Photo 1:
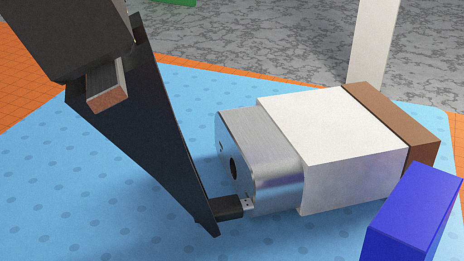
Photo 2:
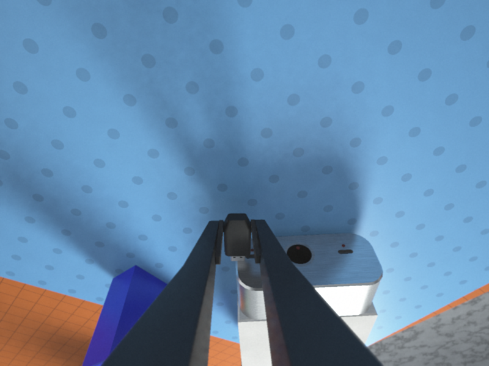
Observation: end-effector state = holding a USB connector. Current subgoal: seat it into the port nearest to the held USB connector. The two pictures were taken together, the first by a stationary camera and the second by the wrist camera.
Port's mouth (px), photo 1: (247, 195)
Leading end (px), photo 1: (252, 203)
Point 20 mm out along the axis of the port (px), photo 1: (213, 202)
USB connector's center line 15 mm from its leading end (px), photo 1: (225, 208)
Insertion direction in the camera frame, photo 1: [0.95, -0.15, 0.26]
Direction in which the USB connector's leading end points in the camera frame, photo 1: [0.96, -0.14, 0.23]
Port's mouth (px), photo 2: (252, 256)
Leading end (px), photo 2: (237, 259)
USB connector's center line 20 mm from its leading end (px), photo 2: (237, 234)
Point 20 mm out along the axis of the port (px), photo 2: (252, 232)
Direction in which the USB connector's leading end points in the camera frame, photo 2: [0.00, 0.79, 0.61]
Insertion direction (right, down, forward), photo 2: [0.03, 0.79, 0.62]
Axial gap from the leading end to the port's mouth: 0.3 mm
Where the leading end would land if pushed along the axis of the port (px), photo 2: (237, 259)
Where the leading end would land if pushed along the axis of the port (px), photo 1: (252, 203)
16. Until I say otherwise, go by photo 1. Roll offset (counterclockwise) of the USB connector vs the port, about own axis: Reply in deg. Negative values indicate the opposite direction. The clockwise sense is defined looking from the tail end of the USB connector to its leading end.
-0.1
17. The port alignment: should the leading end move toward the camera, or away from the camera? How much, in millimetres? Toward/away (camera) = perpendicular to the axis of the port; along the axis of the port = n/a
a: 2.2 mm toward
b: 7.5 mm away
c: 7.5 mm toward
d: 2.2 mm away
b
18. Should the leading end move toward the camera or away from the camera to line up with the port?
Away
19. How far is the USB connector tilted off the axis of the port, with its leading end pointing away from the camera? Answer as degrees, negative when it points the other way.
-1.8
